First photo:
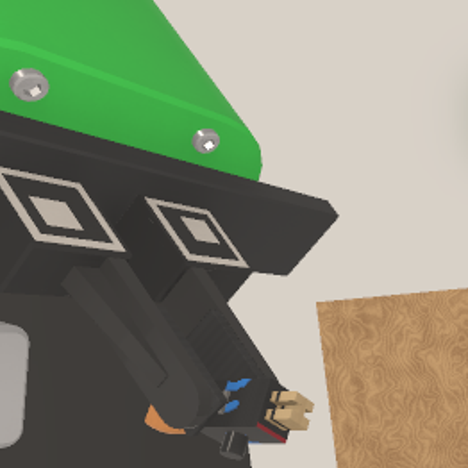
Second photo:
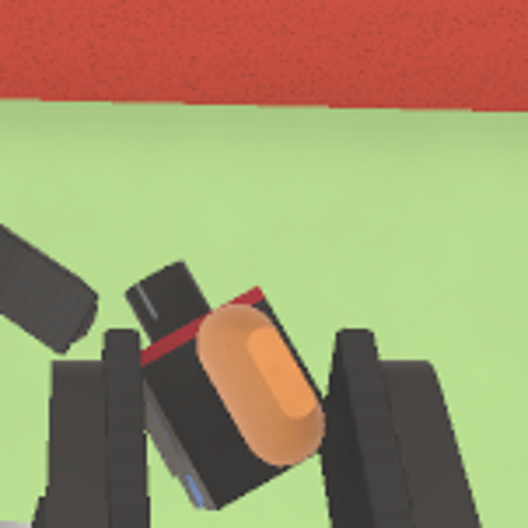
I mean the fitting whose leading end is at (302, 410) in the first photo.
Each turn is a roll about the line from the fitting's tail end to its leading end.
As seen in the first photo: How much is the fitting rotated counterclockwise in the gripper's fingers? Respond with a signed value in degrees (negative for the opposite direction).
-29
